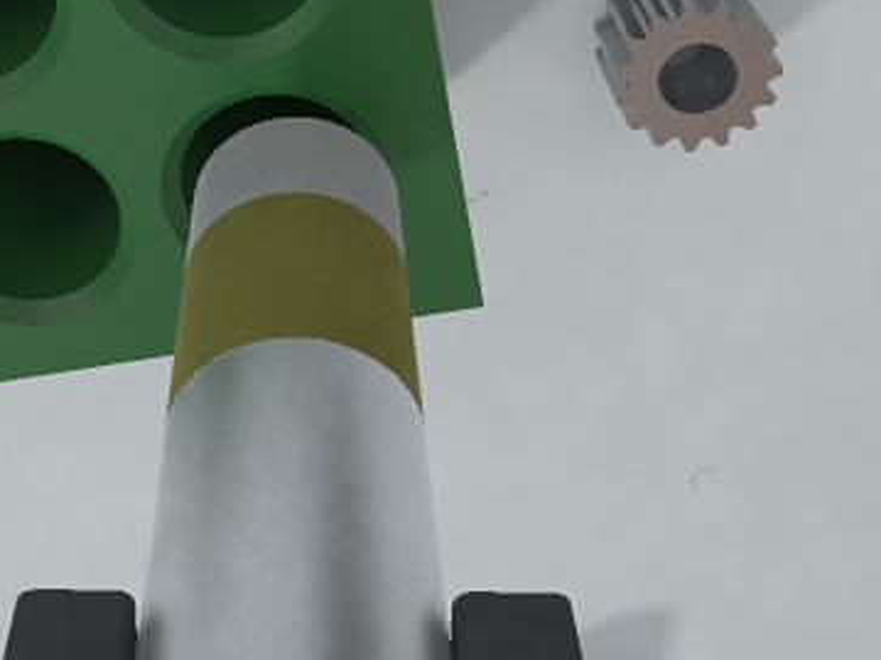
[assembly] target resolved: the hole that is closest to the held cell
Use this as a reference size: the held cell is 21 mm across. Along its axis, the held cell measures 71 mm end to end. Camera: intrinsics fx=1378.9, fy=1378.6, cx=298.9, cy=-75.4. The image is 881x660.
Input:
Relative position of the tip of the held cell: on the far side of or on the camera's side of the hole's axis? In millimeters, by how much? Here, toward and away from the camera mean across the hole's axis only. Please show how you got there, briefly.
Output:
Tip at [296, 204], hole at [276, 189]
Gap along the axis ≈ 7.6 mm
Pushed straight in, it lands at [296, 164]
Its miss has a component of 25.4 px towards the camera
Scale that way ≈ 7.9 px/mm
Offset = 25.4 / 7.9 = 3.2 mm
So: Camera's side, 3.2 mm

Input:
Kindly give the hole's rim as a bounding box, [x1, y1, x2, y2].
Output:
[178, 103, 375, 271]

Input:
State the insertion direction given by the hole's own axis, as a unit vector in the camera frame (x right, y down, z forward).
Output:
[0.00, -0.38, 0.93]

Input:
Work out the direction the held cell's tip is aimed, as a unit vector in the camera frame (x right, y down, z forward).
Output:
[0.00, -0.38, 0.93]

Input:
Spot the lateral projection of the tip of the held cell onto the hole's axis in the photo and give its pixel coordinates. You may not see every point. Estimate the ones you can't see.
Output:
[275, 230]
